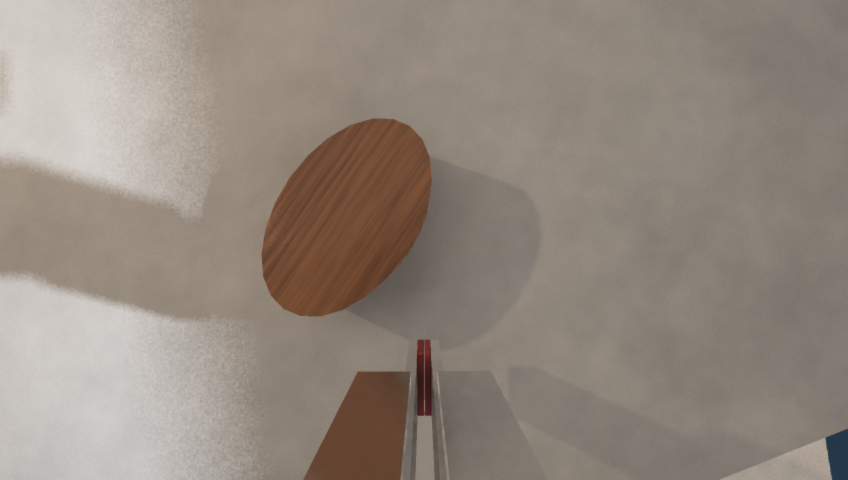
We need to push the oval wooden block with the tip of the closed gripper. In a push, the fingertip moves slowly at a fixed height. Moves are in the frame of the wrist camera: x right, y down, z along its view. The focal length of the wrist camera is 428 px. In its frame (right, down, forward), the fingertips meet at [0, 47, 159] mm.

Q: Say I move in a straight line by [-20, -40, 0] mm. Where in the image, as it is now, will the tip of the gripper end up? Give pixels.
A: [370, 258]

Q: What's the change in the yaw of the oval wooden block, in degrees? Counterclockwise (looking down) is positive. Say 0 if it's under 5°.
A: 0
